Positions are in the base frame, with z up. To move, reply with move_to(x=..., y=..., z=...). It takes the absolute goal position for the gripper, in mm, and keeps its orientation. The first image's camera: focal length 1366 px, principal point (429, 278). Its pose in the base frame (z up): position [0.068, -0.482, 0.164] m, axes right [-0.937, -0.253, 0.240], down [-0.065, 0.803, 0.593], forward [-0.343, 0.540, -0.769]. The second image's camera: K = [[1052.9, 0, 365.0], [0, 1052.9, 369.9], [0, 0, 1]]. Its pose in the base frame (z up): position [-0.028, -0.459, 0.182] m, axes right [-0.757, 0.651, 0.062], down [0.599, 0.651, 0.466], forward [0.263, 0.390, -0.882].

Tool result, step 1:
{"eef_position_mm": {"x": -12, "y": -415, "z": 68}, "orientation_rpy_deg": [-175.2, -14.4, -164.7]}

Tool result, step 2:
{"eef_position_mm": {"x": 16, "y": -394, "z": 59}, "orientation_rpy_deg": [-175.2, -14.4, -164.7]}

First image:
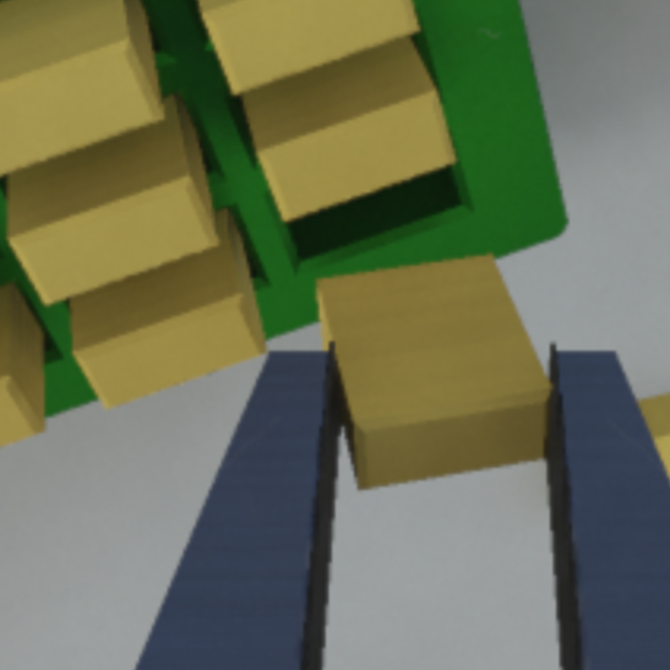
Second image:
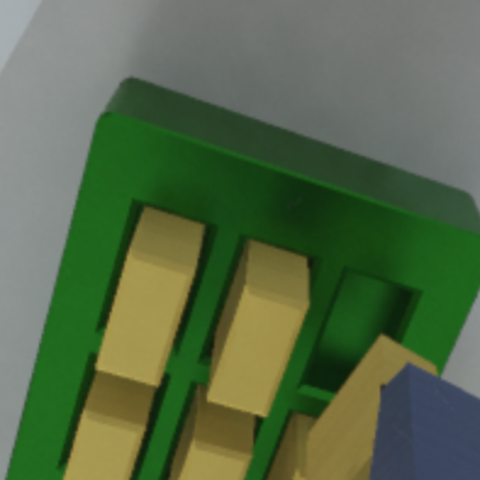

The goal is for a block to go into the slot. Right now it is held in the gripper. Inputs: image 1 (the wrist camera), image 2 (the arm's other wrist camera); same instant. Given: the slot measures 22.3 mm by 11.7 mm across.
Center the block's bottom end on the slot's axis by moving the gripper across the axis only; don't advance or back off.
move_to(x=16, y=-395, z=59)

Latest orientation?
[-175.2, -14.4, -164.7]

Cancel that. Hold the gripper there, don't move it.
move_to(x=16, y=-394, z=59)
